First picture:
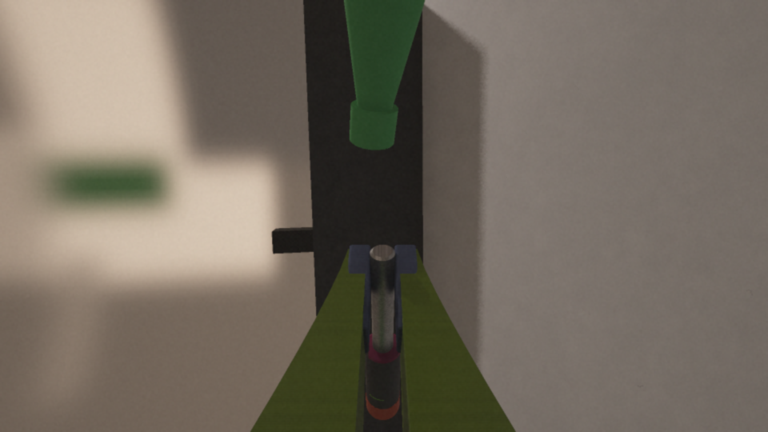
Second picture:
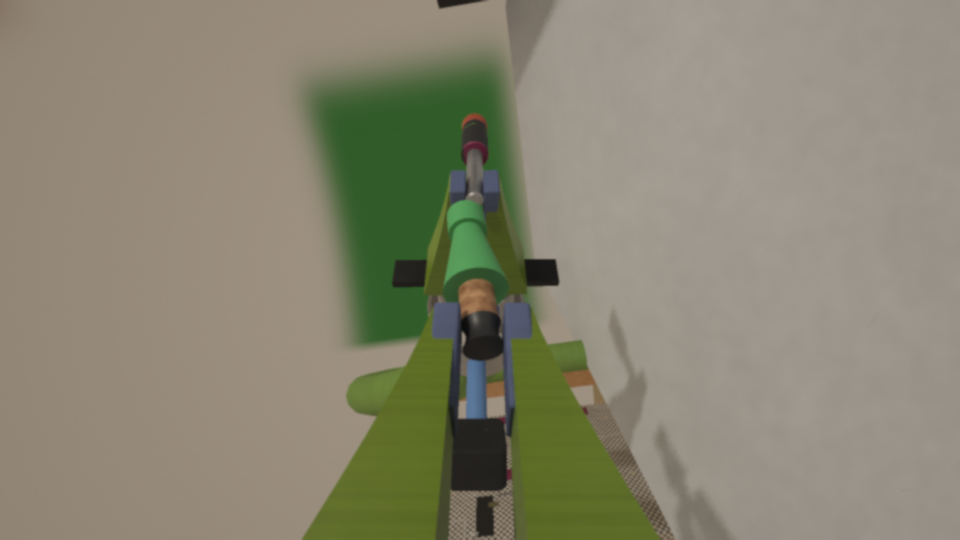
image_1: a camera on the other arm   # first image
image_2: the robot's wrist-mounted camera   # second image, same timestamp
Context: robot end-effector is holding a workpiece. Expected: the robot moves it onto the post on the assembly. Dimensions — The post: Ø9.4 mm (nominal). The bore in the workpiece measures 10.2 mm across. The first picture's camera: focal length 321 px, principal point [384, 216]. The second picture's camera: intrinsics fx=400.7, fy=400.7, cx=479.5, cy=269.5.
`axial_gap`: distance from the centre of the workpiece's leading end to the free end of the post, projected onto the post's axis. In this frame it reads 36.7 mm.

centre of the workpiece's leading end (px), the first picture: [371, 140]
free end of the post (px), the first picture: [382, 250]
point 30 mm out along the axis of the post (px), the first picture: [382, 176]
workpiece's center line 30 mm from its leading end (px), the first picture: [379, 45]
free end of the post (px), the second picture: [474, 201]
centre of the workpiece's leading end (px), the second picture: [465, 215]
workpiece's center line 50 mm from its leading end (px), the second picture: [478, 305]
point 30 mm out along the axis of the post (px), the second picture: [474, 235]
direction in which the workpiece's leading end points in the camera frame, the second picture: [-0.11, -0.70, 0.70]
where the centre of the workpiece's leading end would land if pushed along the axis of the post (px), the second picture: [466, 174]
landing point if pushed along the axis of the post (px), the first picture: [373, 227]

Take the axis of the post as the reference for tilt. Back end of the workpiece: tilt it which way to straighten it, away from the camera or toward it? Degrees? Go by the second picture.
Toward the camera, 4°

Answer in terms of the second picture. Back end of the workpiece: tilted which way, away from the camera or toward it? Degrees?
Away from the camera, 4°

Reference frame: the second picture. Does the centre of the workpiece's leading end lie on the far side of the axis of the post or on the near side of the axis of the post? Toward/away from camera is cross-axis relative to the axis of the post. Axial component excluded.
near side

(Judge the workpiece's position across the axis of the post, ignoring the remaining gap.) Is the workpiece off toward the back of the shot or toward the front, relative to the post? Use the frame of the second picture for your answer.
Toward the front

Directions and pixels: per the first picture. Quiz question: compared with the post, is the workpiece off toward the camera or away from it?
Away from it
